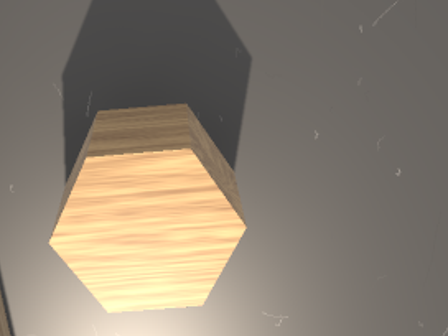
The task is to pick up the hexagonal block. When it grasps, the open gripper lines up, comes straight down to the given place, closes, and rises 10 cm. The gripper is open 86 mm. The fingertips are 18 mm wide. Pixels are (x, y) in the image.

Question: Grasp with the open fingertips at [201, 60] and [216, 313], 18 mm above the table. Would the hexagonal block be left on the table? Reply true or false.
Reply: false
